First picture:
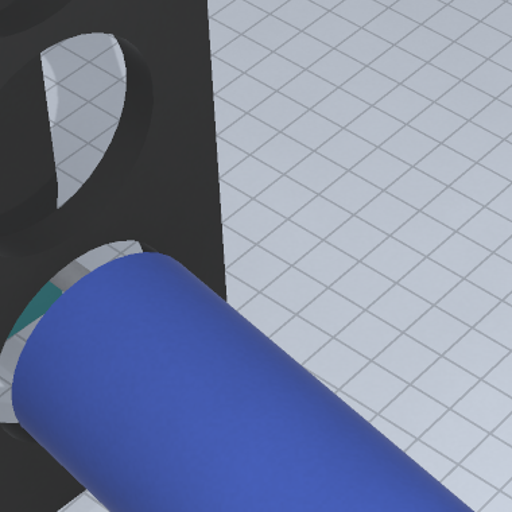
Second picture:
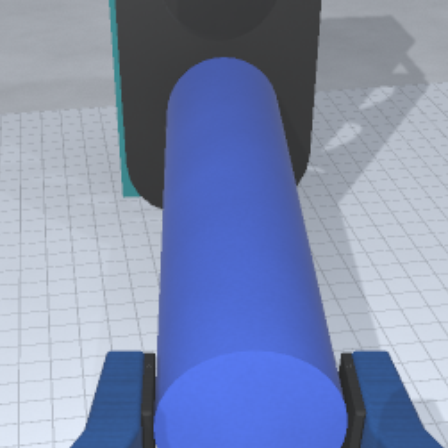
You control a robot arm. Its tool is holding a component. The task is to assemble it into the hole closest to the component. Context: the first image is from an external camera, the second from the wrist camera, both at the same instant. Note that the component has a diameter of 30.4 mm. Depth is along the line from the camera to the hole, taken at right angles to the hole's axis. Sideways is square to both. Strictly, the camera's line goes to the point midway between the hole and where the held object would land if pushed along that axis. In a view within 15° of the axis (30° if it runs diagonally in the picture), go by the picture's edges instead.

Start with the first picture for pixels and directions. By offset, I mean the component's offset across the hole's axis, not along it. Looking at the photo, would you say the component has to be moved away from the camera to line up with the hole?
Yes

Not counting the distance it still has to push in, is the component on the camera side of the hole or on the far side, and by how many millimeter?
On the camera side, 2 mm.

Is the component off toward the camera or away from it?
toward

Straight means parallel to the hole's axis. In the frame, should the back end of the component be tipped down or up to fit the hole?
up

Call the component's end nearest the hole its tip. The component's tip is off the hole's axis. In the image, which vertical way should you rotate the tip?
Down

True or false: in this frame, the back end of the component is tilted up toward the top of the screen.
False

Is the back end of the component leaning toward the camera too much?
Yes

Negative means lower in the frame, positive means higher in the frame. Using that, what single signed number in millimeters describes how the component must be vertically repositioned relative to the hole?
-1 mm
